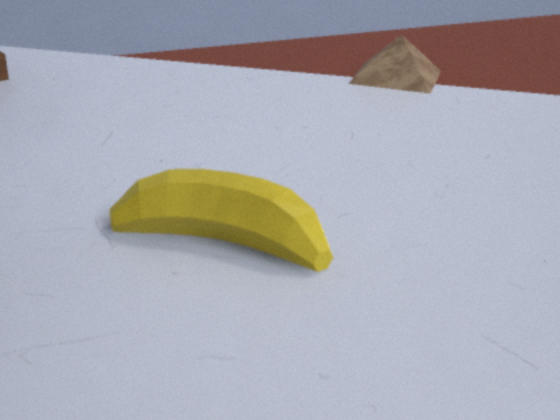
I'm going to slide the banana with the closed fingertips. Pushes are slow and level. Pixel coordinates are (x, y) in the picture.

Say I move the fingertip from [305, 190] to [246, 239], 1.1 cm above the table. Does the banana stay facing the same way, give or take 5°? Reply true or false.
false

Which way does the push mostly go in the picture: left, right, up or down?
left
